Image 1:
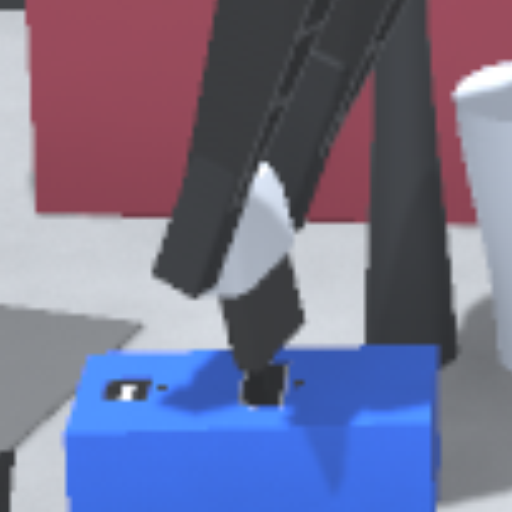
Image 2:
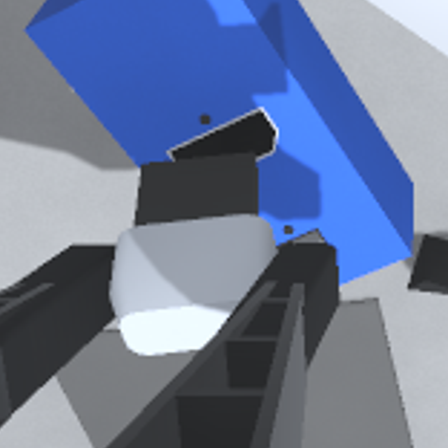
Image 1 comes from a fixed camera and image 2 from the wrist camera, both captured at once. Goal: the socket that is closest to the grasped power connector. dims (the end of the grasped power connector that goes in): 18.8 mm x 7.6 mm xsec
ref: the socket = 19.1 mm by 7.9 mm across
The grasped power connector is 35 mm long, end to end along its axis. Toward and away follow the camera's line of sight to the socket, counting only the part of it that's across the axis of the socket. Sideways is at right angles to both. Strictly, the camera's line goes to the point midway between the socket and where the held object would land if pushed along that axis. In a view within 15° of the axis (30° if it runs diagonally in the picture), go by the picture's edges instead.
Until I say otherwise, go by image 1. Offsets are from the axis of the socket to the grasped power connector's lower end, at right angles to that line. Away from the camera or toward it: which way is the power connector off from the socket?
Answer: away
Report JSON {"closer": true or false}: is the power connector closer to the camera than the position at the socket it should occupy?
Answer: {"closer": false}
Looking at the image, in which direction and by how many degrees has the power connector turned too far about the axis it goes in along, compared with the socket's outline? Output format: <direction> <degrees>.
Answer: clockwise 24.3
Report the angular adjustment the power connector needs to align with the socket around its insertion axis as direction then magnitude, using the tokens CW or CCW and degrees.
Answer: CCW 24.3
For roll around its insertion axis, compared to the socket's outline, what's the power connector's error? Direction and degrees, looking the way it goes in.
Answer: Clockwise 24.3°
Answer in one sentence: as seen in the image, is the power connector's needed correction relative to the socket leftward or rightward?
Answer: Its needed correction is leftward.
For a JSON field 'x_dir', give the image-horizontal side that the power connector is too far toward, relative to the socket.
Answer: right
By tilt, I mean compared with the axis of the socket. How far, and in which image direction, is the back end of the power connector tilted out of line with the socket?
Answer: 10.2° to the left
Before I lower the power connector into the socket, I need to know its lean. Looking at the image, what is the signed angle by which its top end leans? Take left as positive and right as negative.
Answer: 10.2°
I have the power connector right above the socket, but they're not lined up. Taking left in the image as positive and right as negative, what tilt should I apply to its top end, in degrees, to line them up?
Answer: -10.2°
